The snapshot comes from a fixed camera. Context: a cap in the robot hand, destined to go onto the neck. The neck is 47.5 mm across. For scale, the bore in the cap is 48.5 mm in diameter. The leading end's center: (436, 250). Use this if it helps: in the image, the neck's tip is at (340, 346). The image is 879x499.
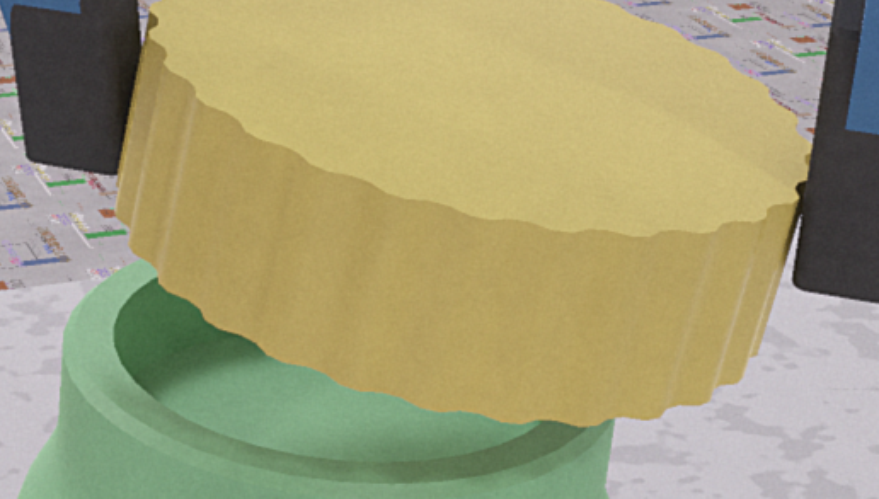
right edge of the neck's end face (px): (607, 377)
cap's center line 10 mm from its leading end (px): (464, 137)
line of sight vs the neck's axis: 63 deg
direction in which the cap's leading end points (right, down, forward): [-0.18, 0.90, 0.39]
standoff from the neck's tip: 14.5 mm
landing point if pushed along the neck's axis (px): (418, 410)
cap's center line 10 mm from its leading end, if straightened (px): (450, 135)
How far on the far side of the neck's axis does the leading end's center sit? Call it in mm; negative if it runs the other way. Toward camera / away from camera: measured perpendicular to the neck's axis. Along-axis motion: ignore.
-9.8
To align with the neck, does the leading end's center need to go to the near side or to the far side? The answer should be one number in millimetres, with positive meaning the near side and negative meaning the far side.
-9.8
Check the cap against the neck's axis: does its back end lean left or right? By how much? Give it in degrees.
7 deg right
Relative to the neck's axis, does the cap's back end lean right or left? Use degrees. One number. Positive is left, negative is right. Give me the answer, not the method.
-7
